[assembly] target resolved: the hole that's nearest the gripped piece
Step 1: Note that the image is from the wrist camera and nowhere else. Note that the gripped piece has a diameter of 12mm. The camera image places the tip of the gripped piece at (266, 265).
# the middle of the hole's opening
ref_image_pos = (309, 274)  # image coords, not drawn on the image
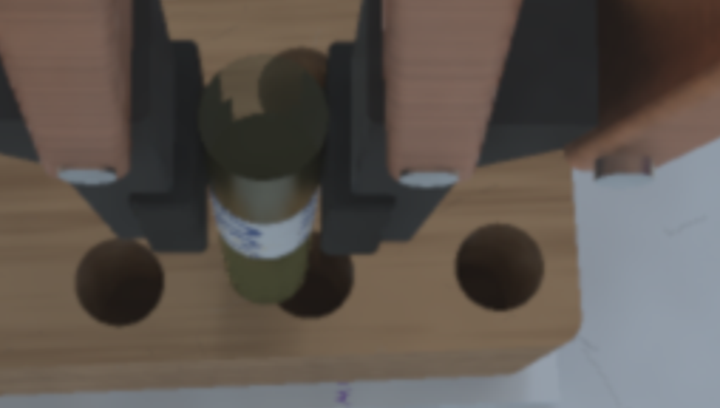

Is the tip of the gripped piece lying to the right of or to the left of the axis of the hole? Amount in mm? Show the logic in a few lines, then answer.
Bottom at (266, 265), hole at (309, 274)
Gap along the axis ≈ 0.2 mm
Pushed straight in, it lands at (266, 265)
Its miss has a component of 43.7 px left
Scale that way ≈ 6.8 px/mm
Offset = 43.7 / 6.8 = 6.4 mm
Answer: left, 6.4 mm

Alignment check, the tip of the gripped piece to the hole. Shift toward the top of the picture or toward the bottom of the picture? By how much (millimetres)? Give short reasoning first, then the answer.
Bottom at (266, 265), hole at (309, 274)
Gap along the axis ≈ 0.2 mm
Pushed straight in, it lands at (266, 265)
Its miss has a component of 9.0 px toward the top of the picture
Scale that way ≈ 6.7 px/mm
Offset = 9.0 / 6.7 = 1.3 mm
Answer: down, 1.3 mm

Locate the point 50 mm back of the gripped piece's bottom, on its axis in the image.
(264, 185)

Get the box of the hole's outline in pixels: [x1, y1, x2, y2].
[265, 230, 354, 318]

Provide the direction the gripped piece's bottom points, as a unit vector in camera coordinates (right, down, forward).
[-0.01, 0.11, 0.99]

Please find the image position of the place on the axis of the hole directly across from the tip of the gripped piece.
(309, 274)
